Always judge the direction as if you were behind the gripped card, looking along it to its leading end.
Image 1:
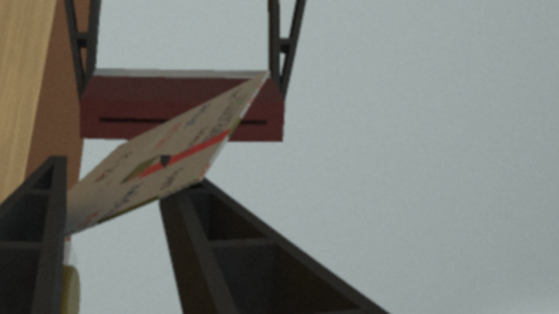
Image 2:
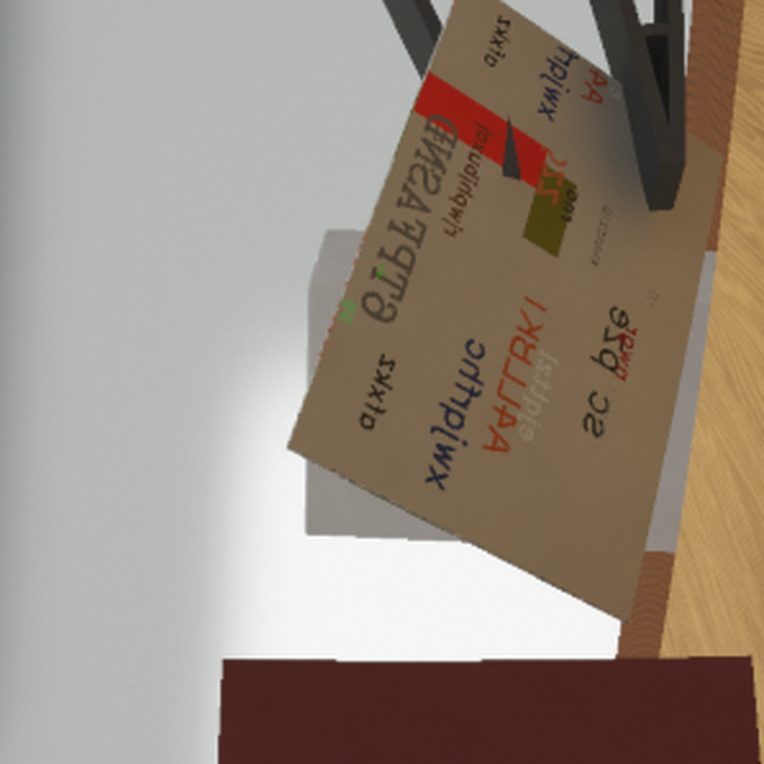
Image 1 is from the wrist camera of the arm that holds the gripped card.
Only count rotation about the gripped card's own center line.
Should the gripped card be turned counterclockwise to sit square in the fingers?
No
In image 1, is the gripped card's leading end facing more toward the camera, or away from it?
Away
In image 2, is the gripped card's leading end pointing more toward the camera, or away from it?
Toward
